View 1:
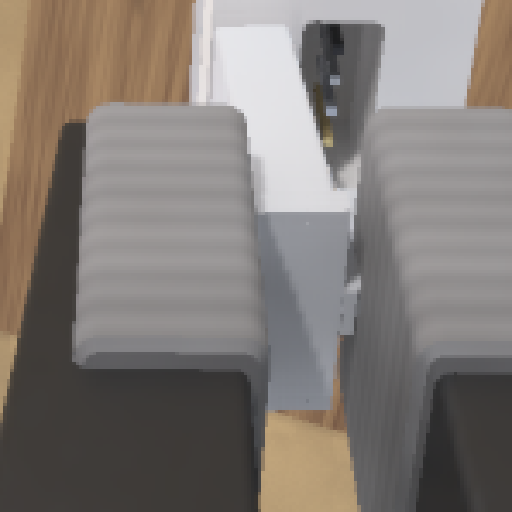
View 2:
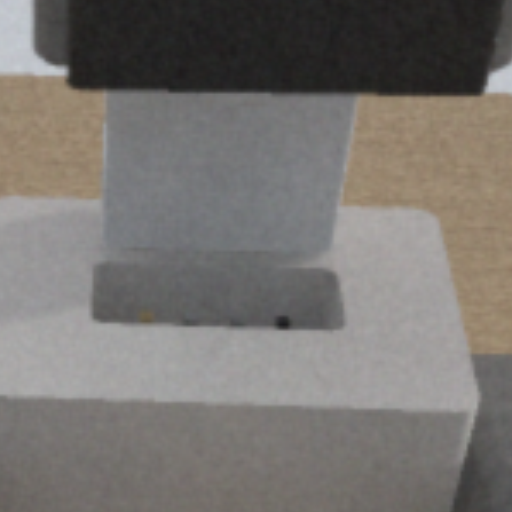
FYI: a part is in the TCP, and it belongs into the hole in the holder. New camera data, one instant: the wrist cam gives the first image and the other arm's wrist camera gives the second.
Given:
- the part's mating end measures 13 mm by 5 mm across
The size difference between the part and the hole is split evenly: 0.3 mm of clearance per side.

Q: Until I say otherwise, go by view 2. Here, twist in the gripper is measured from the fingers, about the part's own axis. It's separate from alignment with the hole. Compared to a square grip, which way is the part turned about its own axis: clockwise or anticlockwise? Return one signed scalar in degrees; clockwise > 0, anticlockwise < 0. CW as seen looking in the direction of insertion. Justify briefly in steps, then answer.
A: Across its tip, its midline runs from (100, 223) to (329, 228)
Square in the fingers, that would run from (100, 223) to (329, 228)
So it's rolled about 0°
Final answer: 0
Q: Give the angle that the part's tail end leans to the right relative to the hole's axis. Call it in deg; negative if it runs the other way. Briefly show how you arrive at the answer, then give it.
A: Tip at (214, 226)
10 mm back along its center line: (230, 74)
If it were straight, that would be at (229, 68)
The difference has a component of 1.6 px to the right
At about 19.1 px/mm, that's 1.6 / 19.1 = 0.1 mm
Its tail end leans asin(0.1 / 10) = 1° that way, so its tip points to the left
Final answer: 1
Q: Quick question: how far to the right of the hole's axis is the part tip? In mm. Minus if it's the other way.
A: -0.5
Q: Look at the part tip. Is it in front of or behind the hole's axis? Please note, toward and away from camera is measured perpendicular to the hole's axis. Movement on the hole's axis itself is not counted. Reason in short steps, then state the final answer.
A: View 2: tip at (214, 226), hole at (216, 295)
View 1: tip at (247, 106), hole at (335, 107)
Let g be the gap along the axis, d the offset away from view 2's camera, and s the offset to the right in view 2
s ≈ -0.5 mm
In view 2 it looks 3.9 mm out along the axis: 0.8 g + 0.6 d = 3.9
In view 1 it looks -5.9 mm across the axis (right is positive): -0.94 d + 0.34 s = -5.9
Solving: g = 0.3 mm, d = 6.1 mm
Final answer: Behind
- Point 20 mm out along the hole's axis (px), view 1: (368, 280)
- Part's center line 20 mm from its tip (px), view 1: (285, 278)
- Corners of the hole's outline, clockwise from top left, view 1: (304, 20), (386, 23), (364, 189), (287, 187)
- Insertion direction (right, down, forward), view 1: [0.01, -0.55, 0.83]
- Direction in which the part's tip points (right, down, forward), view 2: [0.00, 0.69, 0.72]
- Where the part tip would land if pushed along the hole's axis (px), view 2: (214, 230)
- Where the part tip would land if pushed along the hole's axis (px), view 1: (246, 104)
